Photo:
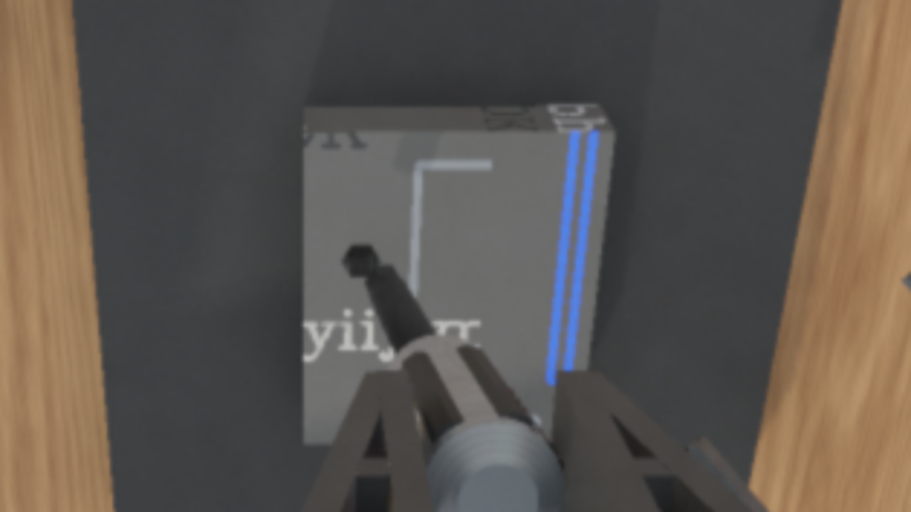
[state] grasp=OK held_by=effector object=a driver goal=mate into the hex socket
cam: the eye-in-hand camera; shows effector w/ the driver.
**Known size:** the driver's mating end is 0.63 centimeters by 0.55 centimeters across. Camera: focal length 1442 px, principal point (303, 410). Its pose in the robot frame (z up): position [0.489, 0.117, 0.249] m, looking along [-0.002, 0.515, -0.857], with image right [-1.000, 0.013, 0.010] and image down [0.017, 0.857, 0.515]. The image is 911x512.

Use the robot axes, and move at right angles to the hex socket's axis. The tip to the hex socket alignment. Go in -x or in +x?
+x
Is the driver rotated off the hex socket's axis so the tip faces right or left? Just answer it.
left
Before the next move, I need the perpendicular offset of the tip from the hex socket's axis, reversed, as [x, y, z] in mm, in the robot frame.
[3.2, 0.0, 0.0]
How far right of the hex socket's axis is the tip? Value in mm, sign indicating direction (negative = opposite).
3.2
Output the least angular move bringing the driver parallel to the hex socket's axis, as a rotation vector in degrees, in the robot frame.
[-15, 2, 0]
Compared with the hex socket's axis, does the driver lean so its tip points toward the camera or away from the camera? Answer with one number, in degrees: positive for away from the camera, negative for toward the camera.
15
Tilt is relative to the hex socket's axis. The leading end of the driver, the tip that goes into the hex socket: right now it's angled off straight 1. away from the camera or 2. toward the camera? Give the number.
1
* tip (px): (382, 281)
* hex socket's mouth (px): (360, 261)
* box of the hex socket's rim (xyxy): [341, 244, 380, 277]
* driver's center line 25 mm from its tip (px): (399, 313)
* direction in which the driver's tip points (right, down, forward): [-0.04, -0.27, 0.96]
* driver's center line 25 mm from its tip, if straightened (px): (392, 355)
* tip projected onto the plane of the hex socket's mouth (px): (380, 260)
